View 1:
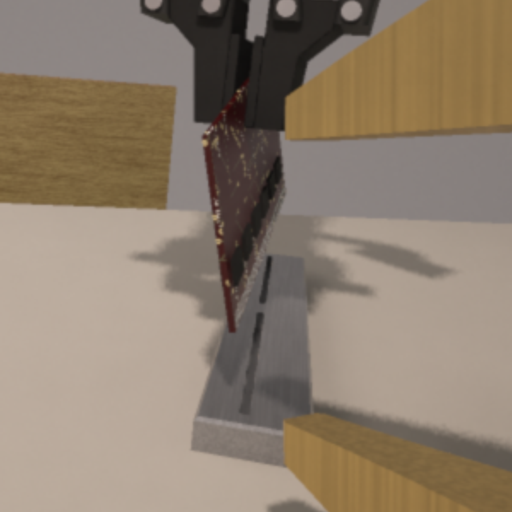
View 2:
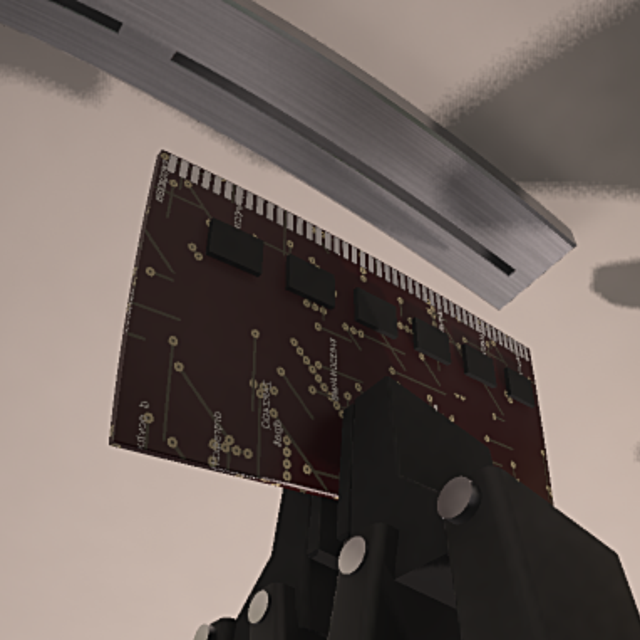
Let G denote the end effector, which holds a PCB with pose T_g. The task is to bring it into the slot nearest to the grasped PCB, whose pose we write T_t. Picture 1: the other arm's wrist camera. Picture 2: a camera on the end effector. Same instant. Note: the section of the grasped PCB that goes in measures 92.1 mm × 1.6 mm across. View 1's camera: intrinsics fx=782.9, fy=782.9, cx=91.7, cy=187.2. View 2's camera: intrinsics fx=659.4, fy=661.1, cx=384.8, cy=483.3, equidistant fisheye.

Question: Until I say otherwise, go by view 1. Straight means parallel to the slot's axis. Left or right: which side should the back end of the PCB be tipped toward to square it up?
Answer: Right

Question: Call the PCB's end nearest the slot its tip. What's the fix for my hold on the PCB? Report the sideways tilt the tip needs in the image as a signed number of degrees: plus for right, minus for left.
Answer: -11°

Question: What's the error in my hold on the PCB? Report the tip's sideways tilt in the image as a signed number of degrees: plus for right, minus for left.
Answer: 11°

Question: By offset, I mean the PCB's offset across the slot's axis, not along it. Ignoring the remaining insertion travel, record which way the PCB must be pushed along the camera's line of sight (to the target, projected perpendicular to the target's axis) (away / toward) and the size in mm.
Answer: Away, 7.2 mm

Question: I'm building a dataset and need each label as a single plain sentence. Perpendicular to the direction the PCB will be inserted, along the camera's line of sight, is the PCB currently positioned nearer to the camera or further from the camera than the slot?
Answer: It is positioned nearer to the camera.

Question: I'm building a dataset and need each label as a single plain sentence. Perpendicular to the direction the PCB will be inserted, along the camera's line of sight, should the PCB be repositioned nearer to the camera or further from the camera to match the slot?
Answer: It should be repositioned further from the camera.

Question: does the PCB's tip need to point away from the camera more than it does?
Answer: no

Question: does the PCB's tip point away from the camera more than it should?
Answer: yes

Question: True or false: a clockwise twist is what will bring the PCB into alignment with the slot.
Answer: False

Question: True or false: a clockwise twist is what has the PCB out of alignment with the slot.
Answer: True

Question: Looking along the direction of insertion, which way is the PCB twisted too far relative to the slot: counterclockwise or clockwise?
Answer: clockwise
